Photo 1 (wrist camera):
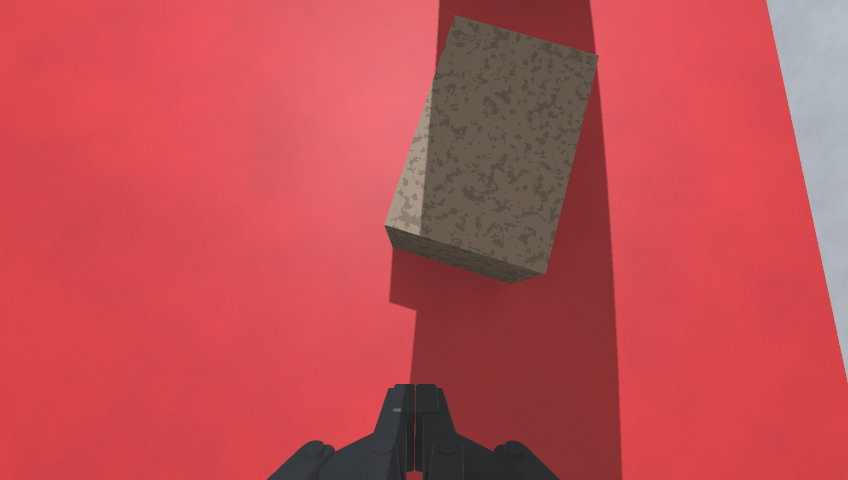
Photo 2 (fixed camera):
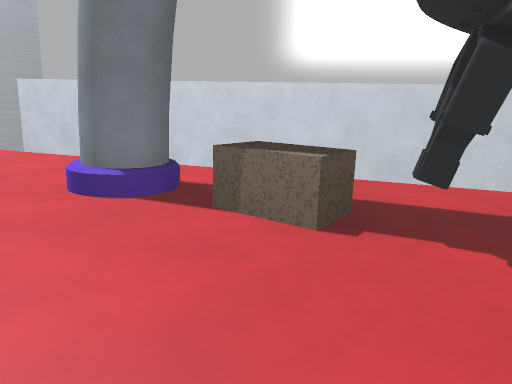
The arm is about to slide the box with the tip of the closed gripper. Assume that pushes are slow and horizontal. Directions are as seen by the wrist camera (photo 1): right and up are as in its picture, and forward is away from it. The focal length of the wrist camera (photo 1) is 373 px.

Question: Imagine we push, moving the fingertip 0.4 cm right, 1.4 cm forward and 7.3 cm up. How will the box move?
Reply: It slides, and turns clockwise by about 15° (seen from above).
